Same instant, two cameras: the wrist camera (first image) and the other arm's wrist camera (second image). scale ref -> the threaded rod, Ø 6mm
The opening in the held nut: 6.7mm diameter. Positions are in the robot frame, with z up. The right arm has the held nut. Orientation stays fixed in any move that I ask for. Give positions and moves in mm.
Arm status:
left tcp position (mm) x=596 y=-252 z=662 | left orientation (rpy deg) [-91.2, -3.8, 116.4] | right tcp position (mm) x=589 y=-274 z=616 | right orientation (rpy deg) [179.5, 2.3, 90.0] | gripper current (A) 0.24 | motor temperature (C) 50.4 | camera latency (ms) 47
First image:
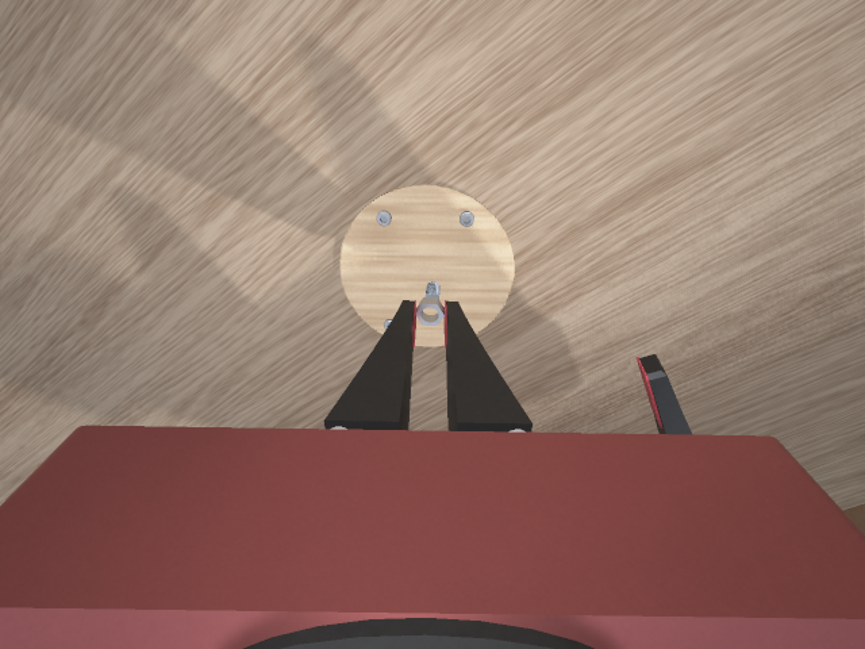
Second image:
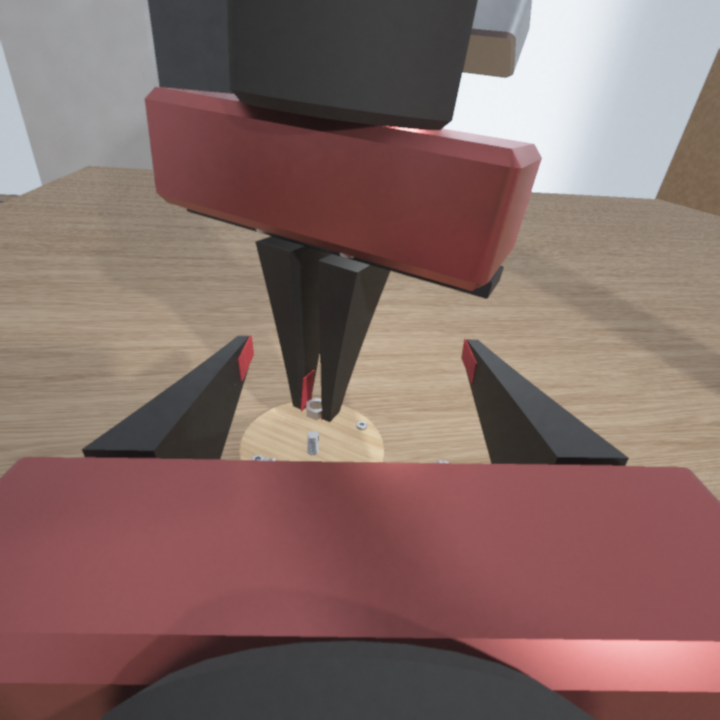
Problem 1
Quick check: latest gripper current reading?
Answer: 0.24 A

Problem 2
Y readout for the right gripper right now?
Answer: -274

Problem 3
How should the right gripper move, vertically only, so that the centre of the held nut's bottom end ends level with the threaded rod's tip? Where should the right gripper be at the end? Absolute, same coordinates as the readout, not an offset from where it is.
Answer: x=589 y=-274 z=604

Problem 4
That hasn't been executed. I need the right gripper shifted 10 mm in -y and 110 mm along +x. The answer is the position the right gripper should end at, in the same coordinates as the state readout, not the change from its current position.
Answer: x=699 y=-284 z=616
